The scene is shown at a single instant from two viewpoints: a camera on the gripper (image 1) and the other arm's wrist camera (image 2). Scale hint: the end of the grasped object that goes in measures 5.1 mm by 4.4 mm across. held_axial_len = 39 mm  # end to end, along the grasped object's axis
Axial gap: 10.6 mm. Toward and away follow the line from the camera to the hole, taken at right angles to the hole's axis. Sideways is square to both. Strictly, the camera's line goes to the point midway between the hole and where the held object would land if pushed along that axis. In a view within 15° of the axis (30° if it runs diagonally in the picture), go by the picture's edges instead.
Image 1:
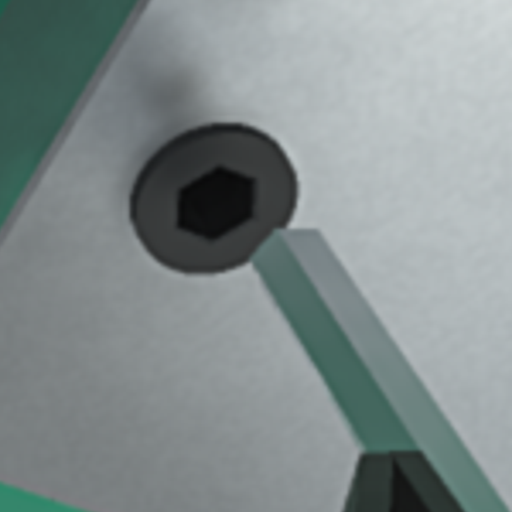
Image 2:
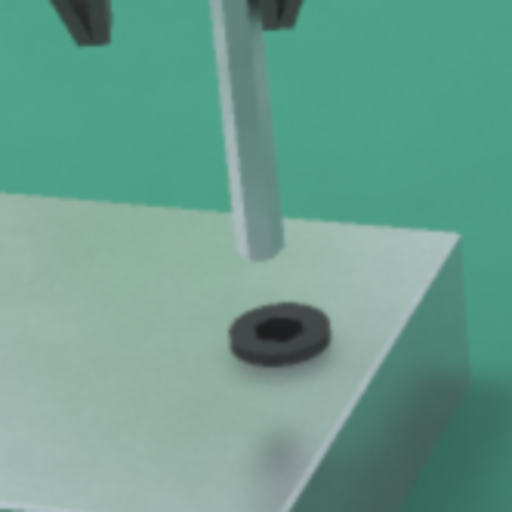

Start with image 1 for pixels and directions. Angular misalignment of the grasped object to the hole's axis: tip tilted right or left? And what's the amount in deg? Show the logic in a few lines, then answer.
Tip at (287, 256)
20 mm back along its center line: (402, 436)
If it were straight, that would be at (402, 436)
The difference has a component of 0.0 px left
At about 19.46 px/mm, that's 0.0 / 19.46 = 0.0 mm
Its back end leans asin(0.0 / 20) = 0° that way
Answer: 0°
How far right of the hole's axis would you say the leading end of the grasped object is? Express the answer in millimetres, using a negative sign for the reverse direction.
2.1
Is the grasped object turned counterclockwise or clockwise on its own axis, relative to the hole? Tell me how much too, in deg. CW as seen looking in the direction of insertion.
Counterclockwise, 21°
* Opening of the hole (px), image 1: (216, 205)
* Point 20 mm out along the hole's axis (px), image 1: (312, 364)
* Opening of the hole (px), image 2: (279, 327)
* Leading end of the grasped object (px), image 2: (261, 251)
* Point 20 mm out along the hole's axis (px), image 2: (262, 162)
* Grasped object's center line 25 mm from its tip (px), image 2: (238, 35)
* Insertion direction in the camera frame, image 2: [0.05, 0.91, 0.41]
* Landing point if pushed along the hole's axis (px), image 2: (270, 338)
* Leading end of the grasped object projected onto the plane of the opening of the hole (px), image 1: (238, 178)
